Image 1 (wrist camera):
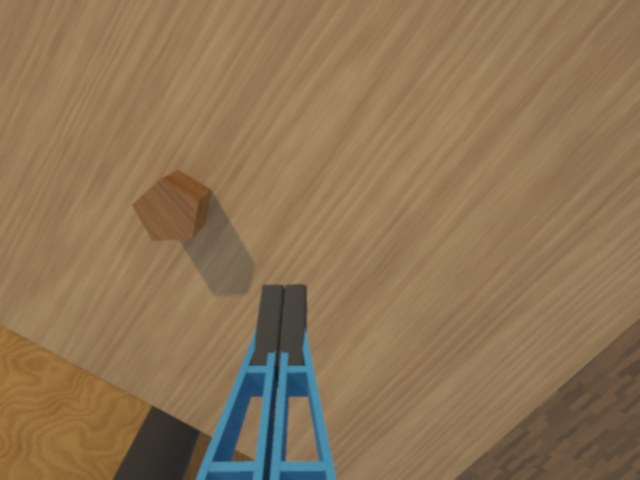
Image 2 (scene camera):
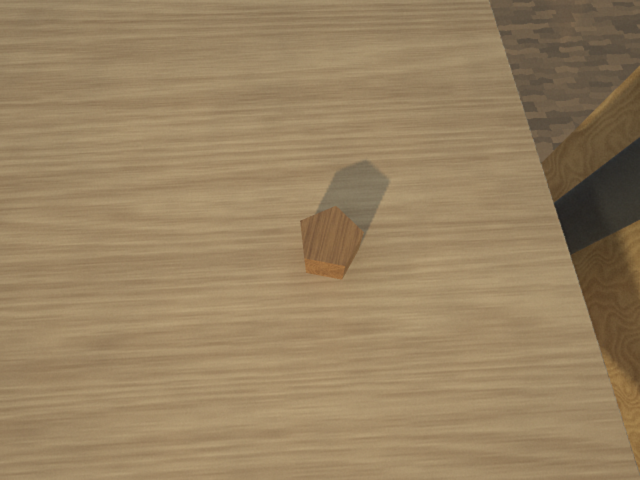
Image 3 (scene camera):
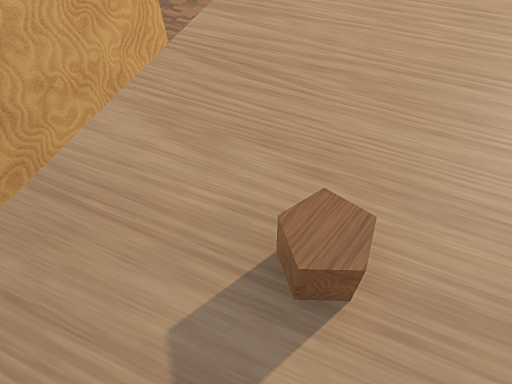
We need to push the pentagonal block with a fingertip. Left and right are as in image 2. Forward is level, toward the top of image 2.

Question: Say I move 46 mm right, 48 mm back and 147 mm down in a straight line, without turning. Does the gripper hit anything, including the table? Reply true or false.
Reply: true
